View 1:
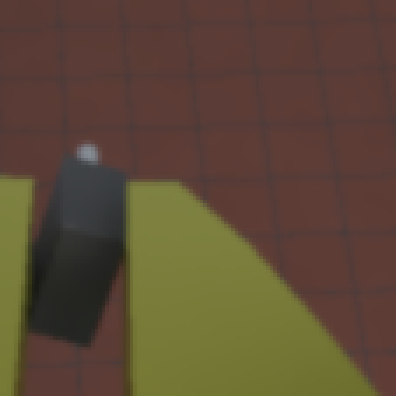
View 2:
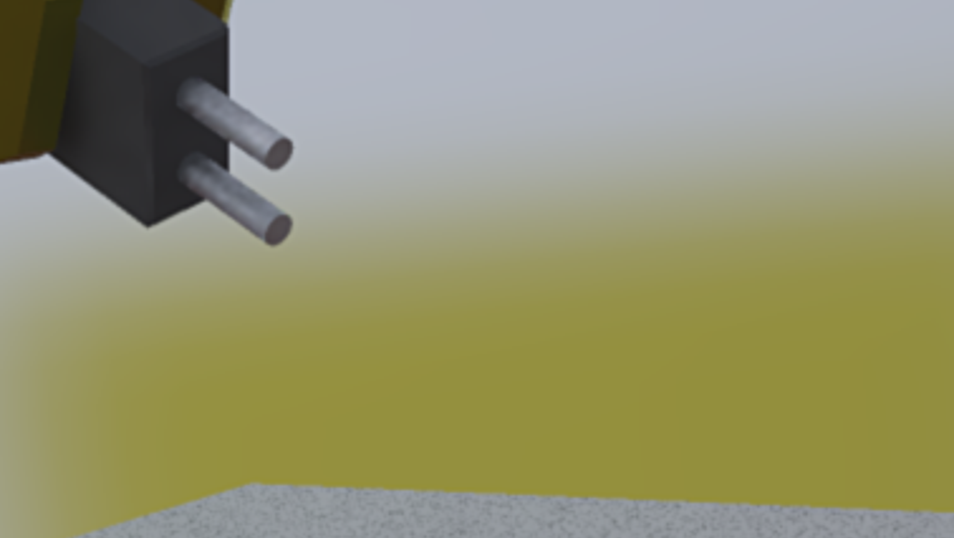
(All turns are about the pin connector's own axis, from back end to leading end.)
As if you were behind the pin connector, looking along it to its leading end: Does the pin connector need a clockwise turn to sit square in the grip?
no

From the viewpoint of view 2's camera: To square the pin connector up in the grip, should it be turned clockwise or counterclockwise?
clockwise

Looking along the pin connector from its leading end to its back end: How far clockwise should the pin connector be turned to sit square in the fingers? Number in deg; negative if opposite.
+16

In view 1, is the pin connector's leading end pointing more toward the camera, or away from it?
away

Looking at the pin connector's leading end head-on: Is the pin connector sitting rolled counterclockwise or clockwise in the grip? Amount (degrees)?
counterclockwise, 16 degrees
